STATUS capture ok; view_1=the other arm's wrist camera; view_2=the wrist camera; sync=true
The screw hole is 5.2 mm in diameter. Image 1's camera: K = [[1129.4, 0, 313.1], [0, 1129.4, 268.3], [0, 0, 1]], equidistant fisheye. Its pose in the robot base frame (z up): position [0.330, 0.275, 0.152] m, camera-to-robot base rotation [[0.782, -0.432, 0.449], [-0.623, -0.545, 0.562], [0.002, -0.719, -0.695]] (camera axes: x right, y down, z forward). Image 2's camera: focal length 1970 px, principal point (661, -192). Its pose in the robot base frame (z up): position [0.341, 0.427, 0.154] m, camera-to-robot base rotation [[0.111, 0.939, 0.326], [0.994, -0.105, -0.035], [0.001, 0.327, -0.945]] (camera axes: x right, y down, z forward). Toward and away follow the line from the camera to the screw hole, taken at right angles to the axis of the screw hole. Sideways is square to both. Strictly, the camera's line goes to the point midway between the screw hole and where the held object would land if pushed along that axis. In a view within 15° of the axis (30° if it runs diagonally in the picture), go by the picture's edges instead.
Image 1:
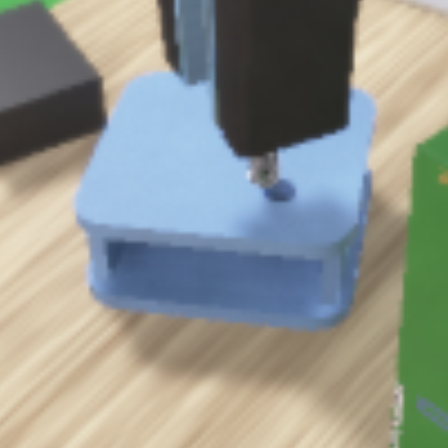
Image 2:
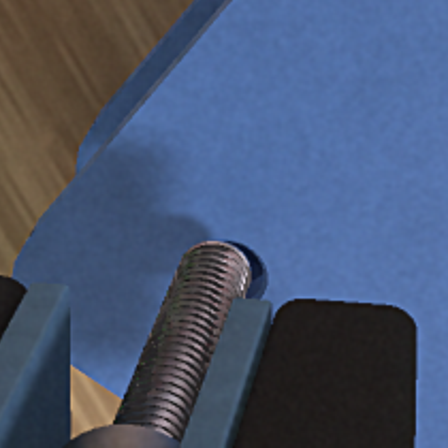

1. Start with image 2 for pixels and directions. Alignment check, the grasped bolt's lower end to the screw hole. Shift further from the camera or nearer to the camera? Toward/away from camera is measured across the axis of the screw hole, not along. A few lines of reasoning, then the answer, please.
Image 2: tip at (216, 269), screw hole at (225, 276)
Image 1: tip at (264, 178), screw hole at (280, 190)
Let g be the gap along the axis, d the offset away from image 2's camera, and s the offset to the right in image 2
s ≈ -0.8 mm
In image 2 it looks -0.2 mm out along the axis: 0.57 g + 0.82 d = -0.2
In image 1 it looks 1.9 mm out along the axis: 0.77 g + 0.09 d + 0.64 s = 1.9
Solving: g = 3.4 mm, d = -2.6 mm
Answer: further
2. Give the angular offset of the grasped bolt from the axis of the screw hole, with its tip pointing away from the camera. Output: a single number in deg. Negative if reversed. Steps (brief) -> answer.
If it were straight, the grasped bolt would be seen about 34° from end-on
It's seen about 34° from end-on
Its back end leans 34 - 34 = 0°
Answer: 0
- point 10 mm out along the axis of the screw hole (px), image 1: (278, 141)
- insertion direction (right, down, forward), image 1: [0.00, 0.72, 0.70]
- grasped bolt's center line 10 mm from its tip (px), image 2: (182, 356)
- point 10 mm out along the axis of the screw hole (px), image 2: (193, 360)
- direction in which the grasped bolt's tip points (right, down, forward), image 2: [0.00, -0.33, 0.94]
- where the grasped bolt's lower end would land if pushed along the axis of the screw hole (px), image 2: (226, 242)
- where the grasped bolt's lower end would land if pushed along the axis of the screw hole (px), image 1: (264, 195)
